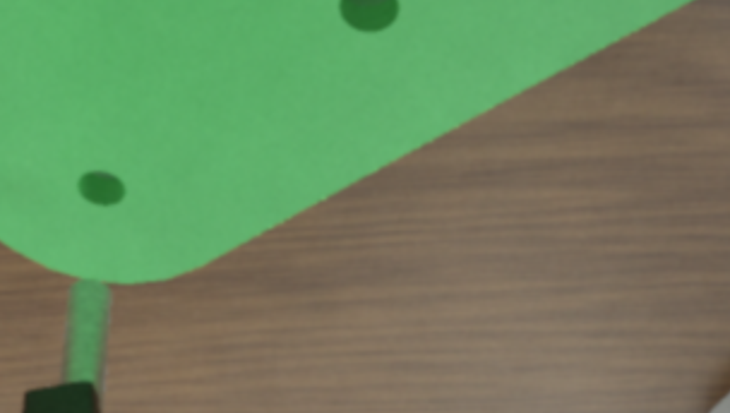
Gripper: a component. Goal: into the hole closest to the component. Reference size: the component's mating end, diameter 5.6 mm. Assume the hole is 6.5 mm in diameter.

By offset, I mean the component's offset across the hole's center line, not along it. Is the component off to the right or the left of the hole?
It's off to the right.

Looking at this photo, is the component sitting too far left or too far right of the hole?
It's sitting too far right.

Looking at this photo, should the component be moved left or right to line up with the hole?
It should be moved left.

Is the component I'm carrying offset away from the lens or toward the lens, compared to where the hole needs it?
It's offset away from the lens.

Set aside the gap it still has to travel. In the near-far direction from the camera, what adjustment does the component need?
Move it nearer the camera.

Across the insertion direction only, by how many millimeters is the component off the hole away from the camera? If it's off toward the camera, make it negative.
+6.9 mm

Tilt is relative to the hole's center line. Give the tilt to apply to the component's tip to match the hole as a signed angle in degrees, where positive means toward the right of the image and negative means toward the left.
+6.3°
